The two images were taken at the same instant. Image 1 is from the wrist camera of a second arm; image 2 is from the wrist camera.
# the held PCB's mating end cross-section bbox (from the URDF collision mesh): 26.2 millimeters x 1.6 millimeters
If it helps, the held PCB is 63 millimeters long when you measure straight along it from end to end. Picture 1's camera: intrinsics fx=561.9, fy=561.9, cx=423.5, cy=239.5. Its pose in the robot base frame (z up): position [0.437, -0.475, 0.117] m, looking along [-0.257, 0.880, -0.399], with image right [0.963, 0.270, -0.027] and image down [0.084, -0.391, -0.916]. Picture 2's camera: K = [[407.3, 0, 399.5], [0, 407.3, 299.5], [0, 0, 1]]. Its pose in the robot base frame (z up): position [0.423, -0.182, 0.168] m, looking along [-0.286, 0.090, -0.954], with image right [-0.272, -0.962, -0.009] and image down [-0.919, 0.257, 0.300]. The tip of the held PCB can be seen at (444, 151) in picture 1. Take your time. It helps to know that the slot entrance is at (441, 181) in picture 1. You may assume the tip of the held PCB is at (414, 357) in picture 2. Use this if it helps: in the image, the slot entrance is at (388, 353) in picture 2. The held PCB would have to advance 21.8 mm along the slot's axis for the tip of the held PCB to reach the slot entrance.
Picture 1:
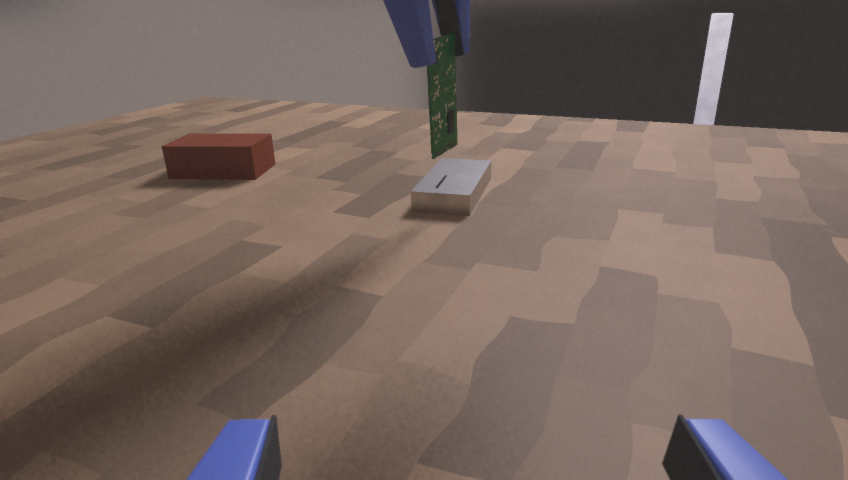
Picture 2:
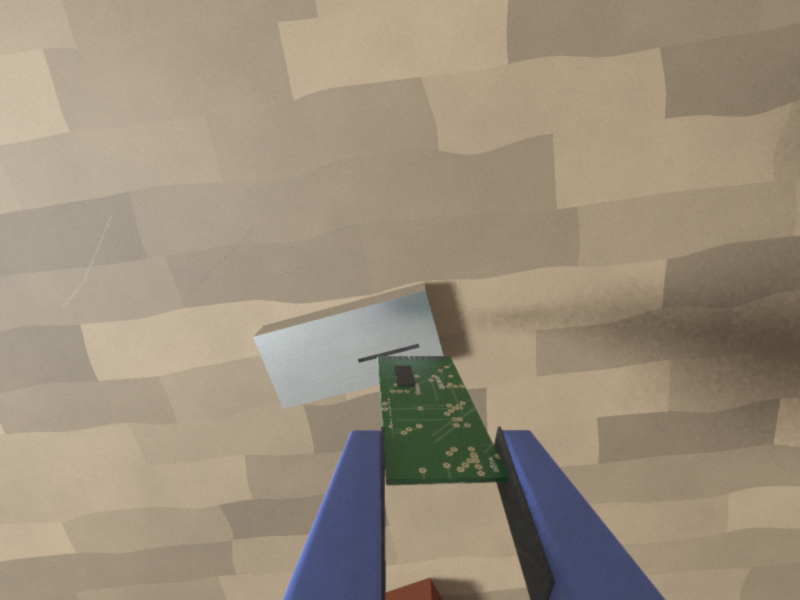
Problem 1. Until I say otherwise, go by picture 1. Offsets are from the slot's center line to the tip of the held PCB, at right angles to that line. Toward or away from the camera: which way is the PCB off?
Toward the camera
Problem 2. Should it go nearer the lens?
No
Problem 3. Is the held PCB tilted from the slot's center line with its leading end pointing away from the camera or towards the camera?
Away
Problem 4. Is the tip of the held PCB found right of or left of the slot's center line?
Right
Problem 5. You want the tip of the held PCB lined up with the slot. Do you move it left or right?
Left
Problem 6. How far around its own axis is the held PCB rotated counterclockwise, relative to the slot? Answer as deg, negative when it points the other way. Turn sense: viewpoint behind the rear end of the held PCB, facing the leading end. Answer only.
-18
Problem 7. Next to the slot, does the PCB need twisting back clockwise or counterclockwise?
counterclockwise
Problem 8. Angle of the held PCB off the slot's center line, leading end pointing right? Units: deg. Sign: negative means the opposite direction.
1
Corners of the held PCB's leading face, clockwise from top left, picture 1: (431, 159), (455, 144), (457, 145), (433, 159)
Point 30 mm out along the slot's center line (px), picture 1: (440, 132)
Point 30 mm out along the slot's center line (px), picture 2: (385, 390)
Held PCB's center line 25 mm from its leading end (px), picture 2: (423, 392)
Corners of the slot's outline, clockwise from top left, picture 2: (357, 359), (418, 343), (419, 347), (358, 363)
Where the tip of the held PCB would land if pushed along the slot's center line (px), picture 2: (412, 334)
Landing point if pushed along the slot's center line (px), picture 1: (445, 188)
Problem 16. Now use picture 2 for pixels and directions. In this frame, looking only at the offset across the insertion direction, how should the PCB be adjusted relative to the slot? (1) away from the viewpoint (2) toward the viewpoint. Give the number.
1
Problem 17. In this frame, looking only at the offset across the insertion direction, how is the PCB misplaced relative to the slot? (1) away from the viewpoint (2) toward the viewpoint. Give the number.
2
